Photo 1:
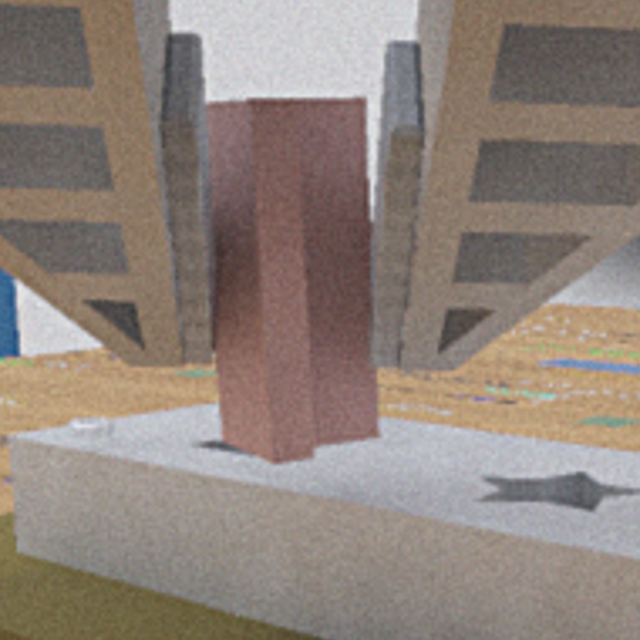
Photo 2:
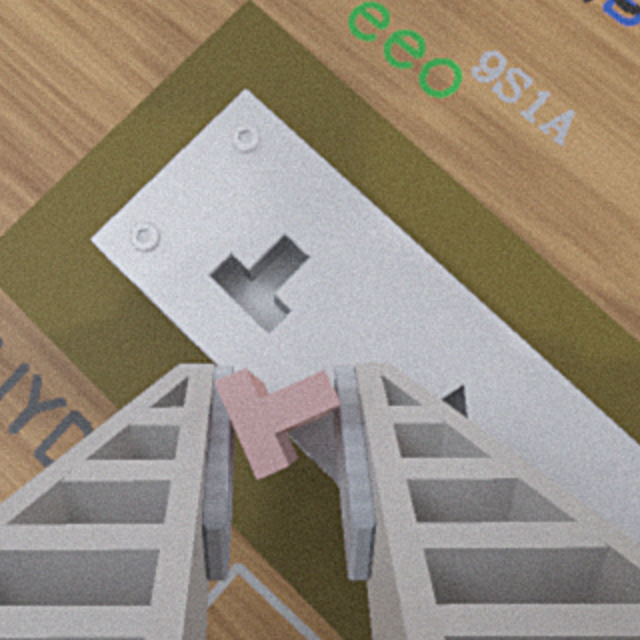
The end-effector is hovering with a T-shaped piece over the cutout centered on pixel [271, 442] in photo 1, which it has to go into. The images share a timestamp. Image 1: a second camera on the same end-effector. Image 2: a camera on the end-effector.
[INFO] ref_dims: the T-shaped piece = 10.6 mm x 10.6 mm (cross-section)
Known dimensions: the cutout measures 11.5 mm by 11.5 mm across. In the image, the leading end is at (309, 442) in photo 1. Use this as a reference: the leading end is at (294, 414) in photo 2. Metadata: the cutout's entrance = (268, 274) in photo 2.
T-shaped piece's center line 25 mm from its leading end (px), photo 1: (290, 106)
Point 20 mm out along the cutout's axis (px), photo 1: (265, 218)
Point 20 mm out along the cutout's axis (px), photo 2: (262, 234)
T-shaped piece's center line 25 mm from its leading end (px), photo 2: (284, 408)
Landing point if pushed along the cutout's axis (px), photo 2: (294, 415)
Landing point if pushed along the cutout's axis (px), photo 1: (309, 485)
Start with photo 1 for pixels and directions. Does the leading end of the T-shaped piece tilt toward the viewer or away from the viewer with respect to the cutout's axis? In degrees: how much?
Away, 2.0°
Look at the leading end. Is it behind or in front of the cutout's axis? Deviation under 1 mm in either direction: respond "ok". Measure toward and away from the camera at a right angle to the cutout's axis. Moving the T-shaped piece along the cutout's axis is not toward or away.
In front
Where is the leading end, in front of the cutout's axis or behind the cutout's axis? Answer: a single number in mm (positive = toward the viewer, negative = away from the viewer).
19.5
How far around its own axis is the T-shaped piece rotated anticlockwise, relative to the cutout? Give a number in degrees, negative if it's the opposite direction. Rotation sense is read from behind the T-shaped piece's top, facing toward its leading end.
-21.5
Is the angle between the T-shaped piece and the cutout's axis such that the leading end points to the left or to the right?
Right
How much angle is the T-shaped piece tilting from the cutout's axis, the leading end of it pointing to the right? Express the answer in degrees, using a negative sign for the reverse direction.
2.2
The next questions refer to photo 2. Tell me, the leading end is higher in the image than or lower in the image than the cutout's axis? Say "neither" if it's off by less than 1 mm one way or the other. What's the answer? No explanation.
Lower
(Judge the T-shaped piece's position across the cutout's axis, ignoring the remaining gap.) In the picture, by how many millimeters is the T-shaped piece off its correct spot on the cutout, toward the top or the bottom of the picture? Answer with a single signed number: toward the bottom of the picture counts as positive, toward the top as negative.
+19.5 mm
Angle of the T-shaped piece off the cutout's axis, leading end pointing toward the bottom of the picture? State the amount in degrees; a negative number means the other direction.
-2.0
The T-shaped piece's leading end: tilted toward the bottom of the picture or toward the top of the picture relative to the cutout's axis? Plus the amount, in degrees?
Up, 2.0°
